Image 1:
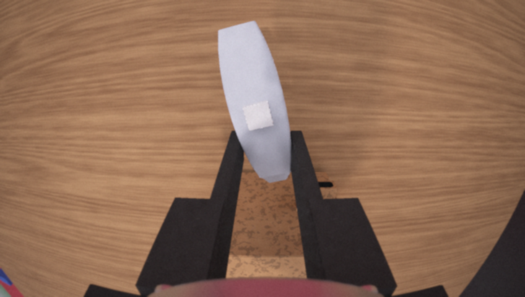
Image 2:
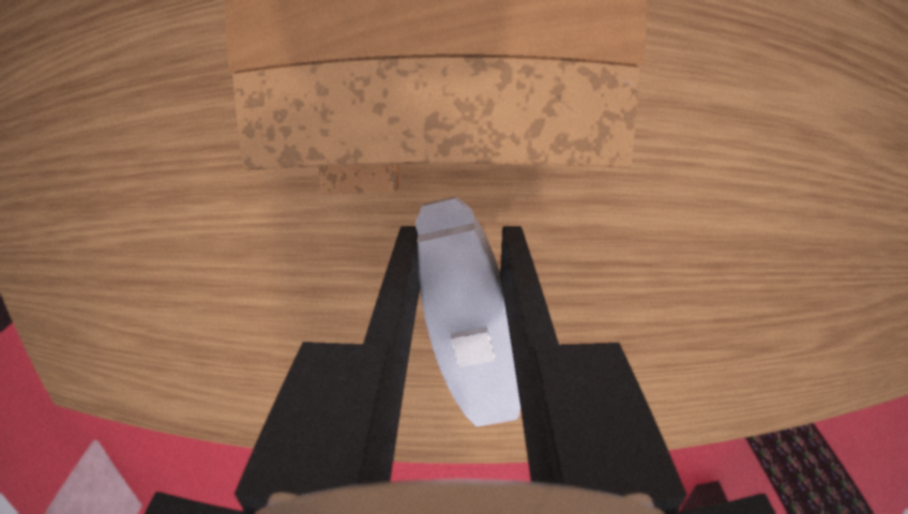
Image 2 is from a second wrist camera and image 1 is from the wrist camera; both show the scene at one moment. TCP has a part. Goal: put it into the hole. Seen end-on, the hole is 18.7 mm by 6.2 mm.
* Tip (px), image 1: [277, 180]
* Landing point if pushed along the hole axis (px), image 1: [277, 185]
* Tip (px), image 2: [439, 201]
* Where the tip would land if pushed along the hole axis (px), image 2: [439, 188]
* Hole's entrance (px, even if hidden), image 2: [361, 189]
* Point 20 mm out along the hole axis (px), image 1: [320, 152]
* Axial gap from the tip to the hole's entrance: 3.7 mm
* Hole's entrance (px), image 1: [316, 184]
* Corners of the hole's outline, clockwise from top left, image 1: [299, 181], [331, 181], [334, 187], [301, 187]
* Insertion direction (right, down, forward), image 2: [0.00, -0.90, -0.43]
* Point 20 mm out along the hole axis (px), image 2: [366, 253]
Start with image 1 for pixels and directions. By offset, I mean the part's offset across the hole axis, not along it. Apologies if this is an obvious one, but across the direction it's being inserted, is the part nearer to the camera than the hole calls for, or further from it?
nearer
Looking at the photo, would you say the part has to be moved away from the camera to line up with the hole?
Yes
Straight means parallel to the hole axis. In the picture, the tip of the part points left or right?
right
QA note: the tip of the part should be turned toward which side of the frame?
Left
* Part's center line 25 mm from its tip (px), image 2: [460, 277]
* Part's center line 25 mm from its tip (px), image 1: [267, 138]
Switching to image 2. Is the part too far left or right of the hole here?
right
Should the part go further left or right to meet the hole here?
left
